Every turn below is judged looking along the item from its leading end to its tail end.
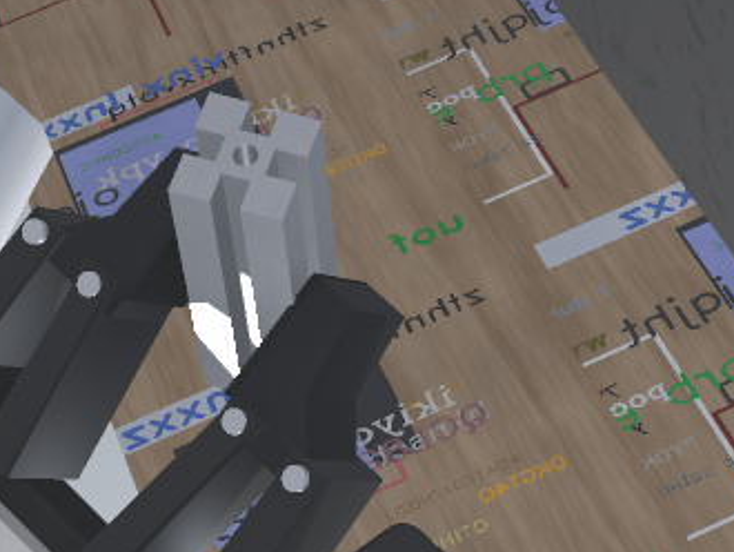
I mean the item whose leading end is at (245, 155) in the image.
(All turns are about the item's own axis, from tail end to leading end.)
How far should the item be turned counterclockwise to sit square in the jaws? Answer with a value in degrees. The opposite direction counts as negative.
-28

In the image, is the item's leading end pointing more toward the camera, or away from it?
Toward
